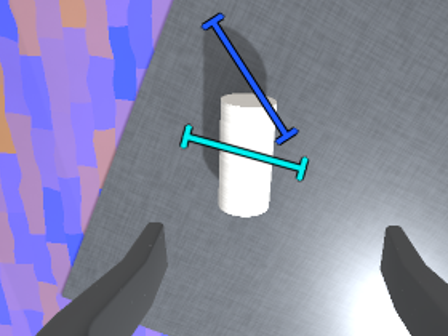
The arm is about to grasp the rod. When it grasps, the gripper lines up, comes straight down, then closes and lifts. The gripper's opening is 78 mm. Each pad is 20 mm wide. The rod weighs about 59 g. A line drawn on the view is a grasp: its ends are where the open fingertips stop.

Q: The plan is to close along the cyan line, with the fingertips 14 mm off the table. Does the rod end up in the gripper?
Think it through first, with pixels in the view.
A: Open fingertips: (186, 136) and (302, 168)
Way in: clear.
The fingers overlap it by 20 mm from their tips.
Width at the pads: 37 mm
Once gripped, the pads press on it about 10° from head-on.
Weight: about 59 g
Center of mass: (246, 154), 0 mm horizontally from the middle of where it's gripped
The pads can hold that.
Answer: Yes.
